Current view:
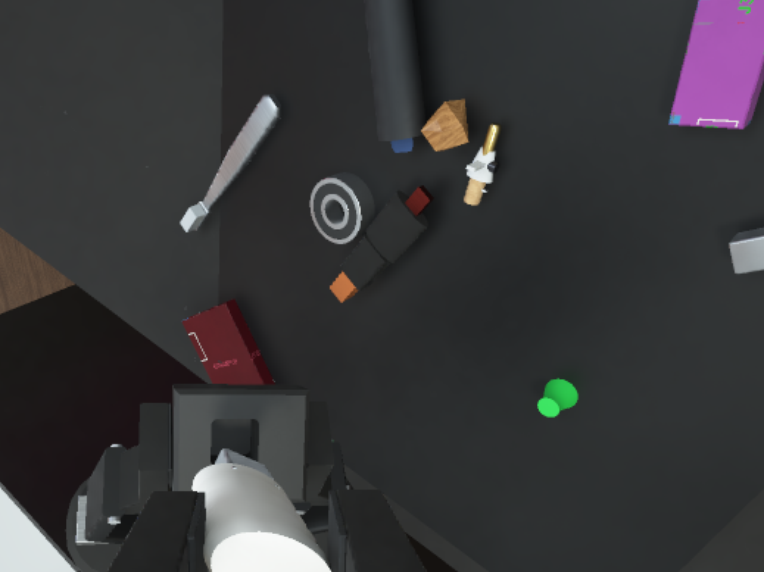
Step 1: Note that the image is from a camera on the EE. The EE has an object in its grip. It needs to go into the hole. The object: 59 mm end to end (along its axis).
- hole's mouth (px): (235, 442)
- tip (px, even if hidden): (234, 478)
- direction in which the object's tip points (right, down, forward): [-0.22, -0.15, 0.96]
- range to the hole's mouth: 18.5 cm
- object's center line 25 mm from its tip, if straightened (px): (247, 505)
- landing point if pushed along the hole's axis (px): (224, 459)

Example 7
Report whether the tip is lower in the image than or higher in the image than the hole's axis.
lower

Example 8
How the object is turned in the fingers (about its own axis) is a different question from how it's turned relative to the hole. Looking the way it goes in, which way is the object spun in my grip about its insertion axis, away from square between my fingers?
Clockwise

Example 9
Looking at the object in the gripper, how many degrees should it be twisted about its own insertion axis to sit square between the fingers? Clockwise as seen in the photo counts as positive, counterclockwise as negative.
-27°

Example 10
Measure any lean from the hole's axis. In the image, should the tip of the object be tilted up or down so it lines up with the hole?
down

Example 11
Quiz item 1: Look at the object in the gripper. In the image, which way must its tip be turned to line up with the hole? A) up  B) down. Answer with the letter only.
B

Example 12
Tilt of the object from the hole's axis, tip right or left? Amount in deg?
0°

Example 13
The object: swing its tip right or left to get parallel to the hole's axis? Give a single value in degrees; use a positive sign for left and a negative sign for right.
0

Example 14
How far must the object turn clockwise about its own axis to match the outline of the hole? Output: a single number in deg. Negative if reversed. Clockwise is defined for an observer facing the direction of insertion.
-25

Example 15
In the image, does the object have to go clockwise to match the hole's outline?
No.
